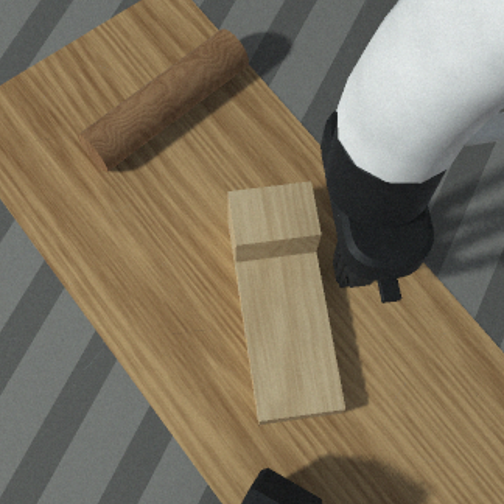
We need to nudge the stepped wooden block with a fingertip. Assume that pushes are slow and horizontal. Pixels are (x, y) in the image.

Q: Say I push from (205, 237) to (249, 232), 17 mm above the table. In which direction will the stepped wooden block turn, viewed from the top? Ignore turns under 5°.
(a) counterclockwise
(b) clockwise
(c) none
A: b

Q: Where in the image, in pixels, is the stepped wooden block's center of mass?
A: (279, 276)

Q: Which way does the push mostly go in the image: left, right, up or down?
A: right
